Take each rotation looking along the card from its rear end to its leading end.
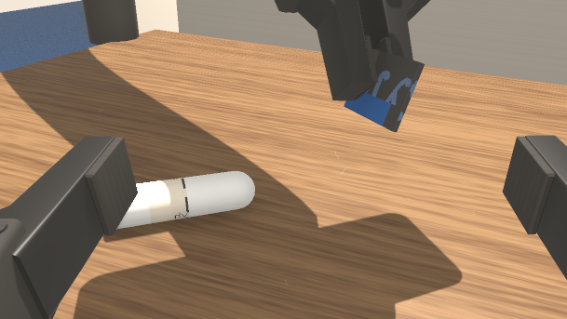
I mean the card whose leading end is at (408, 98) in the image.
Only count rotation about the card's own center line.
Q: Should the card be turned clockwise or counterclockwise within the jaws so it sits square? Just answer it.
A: clockwise
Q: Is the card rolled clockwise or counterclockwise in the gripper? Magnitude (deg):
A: counterclockwise, 16°
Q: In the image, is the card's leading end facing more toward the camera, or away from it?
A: toward
